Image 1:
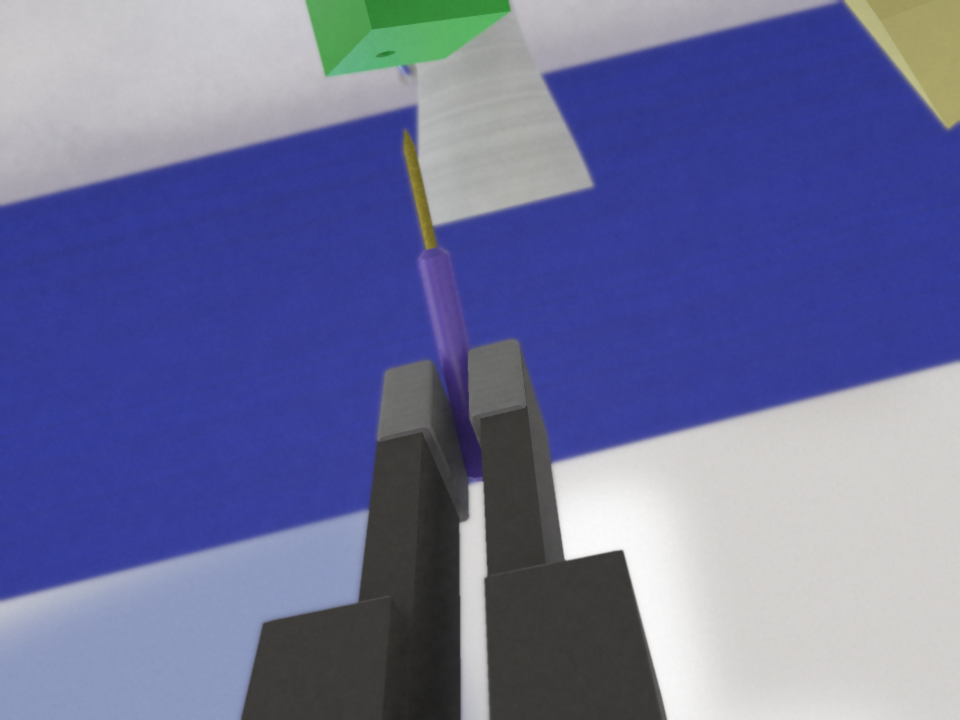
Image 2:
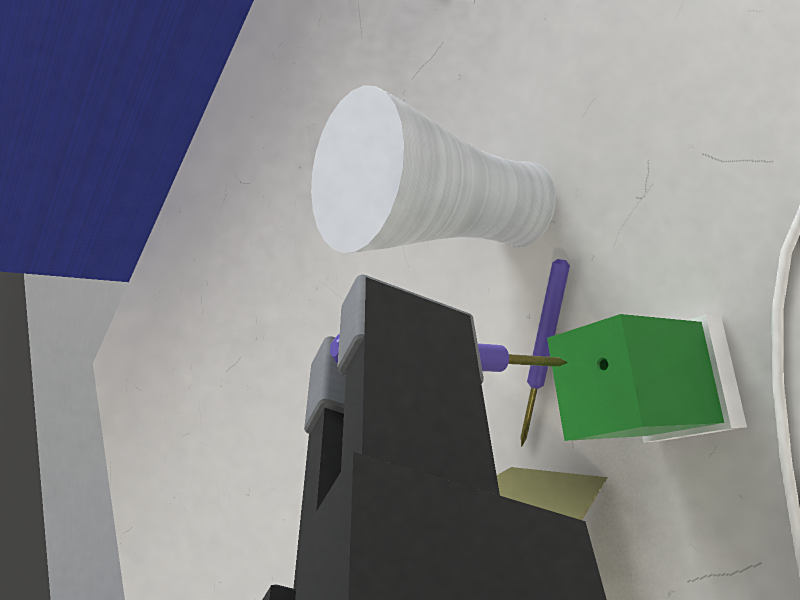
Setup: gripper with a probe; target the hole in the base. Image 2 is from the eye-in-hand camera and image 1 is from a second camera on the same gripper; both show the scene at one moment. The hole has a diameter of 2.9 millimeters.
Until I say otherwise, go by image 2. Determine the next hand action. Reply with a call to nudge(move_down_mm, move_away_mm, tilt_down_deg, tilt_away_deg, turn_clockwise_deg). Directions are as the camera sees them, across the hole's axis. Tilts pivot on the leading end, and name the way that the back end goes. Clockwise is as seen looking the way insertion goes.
nudge(0.3, -0.4, 1, 1, 0)
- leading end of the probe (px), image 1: (405, 128)
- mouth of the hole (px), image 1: (385, 54)
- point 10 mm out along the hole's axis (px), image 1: (399, 109)
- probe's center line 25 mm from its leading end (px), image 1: (434, 259)
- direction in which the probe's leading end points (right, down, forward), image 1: [-0.21, -0.96, -0.18]
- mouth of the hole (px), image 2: (602, 364)
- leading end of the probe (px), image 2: (567, 362)
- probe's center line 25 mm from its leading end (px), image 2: (497, 358)
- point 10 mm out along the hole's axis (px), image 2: (577, 364)
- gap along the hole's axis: 13.6 mm
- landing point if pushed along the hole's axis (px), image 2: (601, 363)
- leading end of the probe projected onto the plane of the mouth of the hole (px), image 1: (386, 54)
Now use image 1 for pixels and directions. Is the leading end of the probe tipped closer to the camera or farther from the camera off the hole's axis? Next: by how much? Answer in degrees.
0 degrees
